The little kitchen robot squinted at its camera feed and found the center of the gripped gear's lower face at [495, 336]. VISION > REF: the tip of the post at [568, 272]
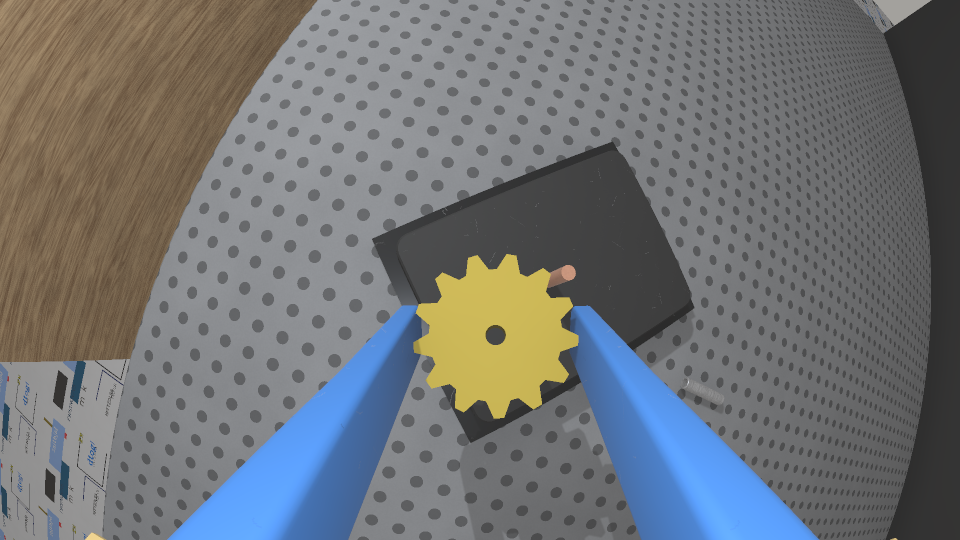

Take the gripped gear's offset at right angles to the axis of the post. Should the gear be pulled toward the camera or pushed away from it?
pushed
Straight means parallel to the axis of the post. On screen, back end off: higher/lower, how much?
Higher, 5°
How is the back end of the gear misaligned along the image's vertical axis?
Tilted up
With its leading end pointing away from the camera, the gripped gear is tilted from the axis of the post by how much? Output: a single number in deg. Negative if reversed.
11
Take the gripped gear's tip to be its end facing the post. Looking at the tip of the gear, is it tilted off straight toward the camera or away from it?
Away
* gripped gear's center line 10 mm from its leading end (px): [495, 335]
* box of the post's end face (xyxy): [561, 264, 575, 280]
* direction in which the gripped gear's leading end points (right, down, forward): [0.03, 0.20, 0.98]
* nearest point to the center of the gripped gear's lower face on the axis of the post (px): [578, 268]
